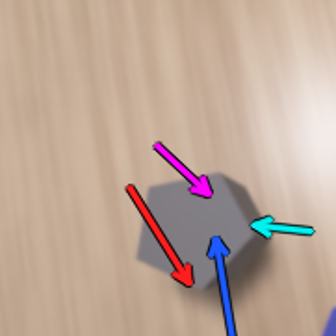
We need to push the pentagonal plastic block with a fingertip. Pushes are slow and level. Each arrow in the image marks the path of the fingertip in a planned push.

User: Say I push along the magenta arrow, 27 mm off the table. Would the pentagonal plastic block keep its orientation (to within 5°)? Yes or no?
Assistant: No
